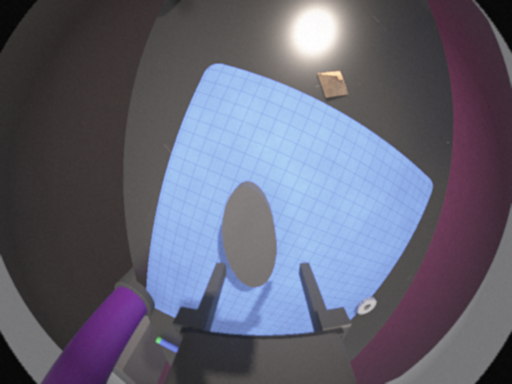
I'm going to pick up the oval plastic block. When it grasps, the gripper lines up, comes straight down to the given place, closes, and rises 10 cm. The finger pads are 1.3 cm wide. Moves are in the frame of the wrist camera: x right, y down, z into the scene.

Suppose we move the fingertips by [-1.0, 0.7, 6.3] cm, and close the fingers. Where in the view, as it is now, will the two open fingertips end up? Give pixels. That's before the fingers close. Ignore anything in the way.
[226, 252] and [279, 253]

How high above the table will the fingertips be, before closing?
0.8 cm

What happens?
It's held firmly, and lifts cleanly.

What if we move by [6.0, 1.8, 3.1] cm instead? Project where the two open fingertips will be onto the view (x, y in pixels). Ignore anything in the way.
[284, 271] and [340, 266]

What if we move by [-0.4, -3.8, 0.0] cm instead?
[221, 228] and [297, 228]

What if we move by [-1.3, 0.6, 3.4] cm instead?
[219, 259] and [280, 260]

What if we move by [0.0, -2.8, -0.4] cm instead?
[224, 241] and [301, 241]
